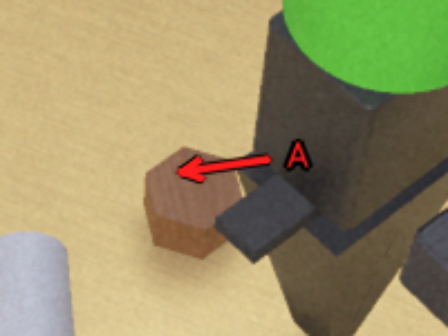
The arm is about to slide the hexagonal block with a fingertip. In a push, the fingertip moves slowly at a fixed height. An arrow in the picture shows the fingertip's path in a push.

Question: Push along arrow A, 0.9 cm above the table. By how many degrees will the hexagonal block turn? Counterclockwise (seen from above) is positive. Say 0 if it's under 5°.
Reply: 40

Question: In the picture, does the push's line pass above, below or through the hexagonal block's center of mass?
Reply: Above it
